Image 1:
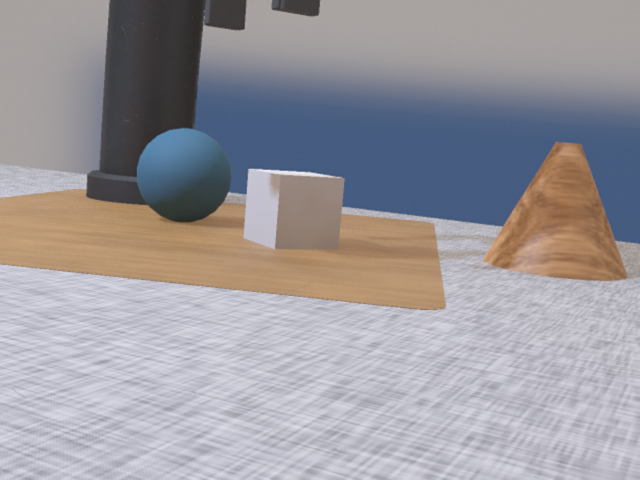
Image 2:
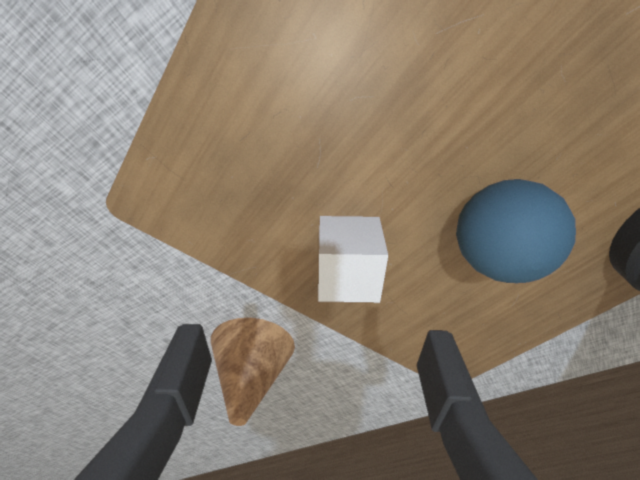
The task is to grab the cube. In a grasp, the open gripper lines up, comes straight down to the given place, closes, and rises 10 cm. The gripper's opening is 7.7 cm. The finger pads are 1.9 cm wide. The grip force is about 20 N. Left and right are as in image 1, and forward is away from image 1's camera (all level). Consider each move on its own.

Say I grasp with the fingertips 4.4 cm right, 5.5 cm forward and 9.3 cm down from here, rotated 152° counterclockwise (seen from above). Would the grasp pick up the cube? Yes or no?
No

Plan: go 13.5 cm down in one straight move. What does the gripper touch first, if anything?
The table

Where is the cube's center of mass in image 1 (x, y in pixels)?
(293, 208)
